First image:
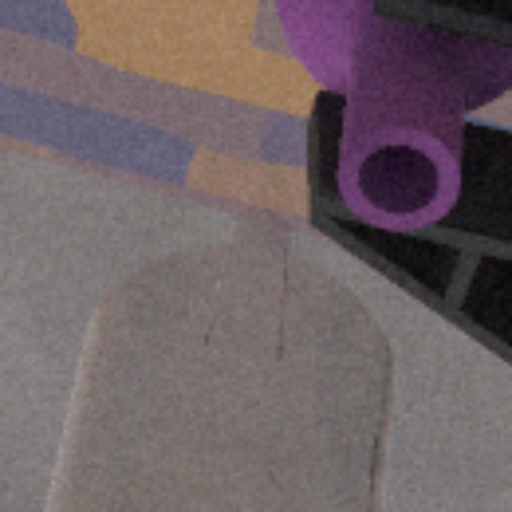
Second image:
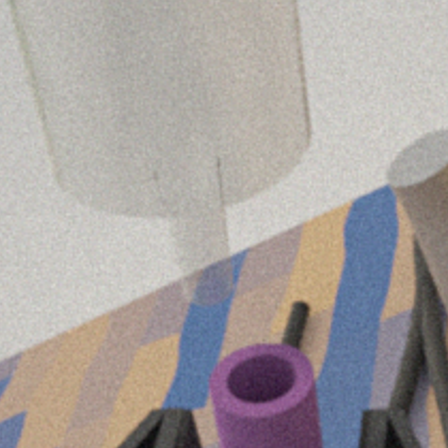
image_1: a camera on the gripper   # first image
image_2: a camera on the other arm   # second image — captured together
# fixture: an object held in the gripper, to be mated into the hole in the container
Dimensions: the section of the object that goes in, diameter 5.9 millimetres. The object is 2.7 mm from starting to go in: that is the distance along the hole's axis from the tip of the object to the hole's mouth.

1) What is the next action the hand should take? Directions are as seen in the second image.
Shift the object 3 mm right and 11 mm toward the camera. Then guide it straight in.
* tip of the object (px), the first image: (261, 231)
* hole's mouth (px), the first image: (398, 179)
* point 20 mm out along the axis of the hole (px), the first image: (385, 333)
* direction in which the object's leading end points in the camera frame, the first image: [0.02, -0.69, 0.72]
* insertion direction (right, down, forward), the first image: [0.02, -0.69, 0.72]
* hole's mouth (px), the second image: (261, 378)
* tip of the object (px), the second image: (209, 290)
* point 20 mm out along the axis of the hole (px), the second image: (235, 210)
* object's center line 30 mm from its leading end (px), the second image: (161, 23)
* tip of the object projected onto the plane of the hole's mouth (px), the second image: (212, 310)
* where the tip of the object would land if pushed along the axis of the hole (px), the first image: (264, 212)
